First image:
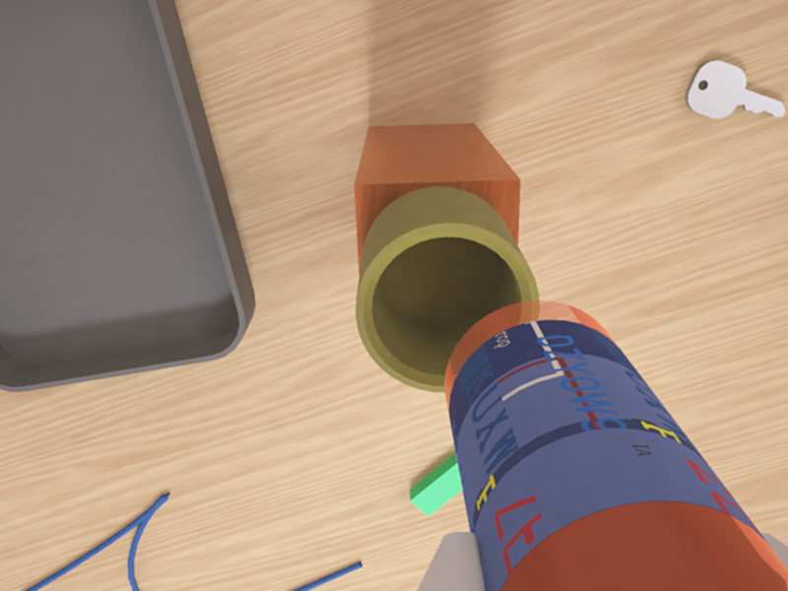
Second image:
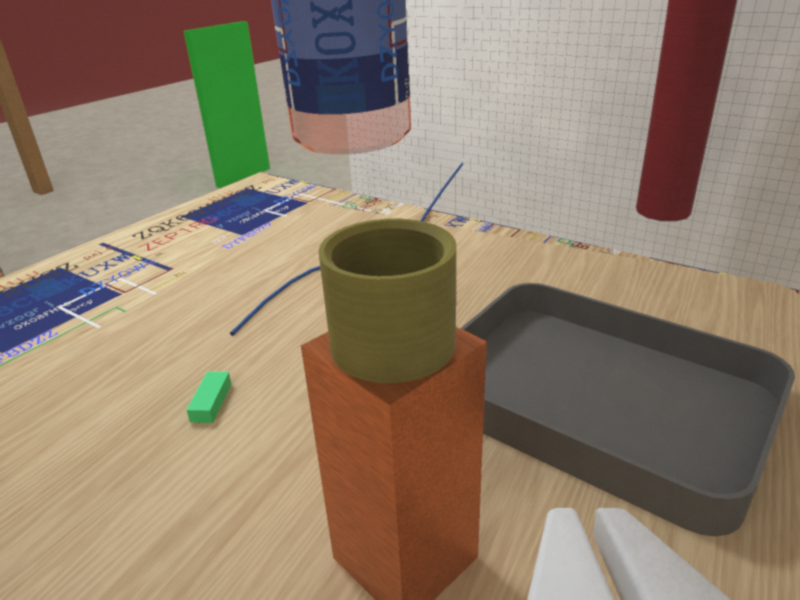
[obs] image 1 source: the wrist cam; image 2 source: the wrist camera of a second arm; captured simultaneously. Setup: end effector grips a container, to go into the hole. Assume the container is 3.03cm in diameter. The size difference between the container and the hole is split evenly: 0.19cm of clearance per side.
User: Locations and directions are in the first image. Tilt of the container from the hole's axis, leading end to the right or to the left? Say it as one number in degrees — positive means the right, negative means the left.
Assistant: -1
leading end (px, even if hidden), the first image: [529, 376]
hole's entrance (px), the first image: [447, 312]
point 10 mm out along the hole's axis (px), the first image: [450, 330]
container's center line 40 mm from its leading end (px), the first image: [599, 534]
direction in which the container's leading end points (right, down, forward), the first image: [-0.02, -0.36, 0.93]
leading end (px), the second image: [352, 137]
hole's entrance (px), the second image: [387, 245]
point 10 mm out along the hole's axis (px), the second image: [385, 214]
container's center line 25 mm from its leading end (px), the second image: [342, 31]
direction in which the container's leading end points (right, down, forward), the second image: [0.06, 0.85, 0.53]
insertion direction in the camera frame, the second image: [0.04, 0.86, 0.51]
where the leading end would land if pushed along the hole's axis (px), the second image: [362, 261]
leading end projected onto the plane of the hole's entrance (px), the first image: [500, 300]
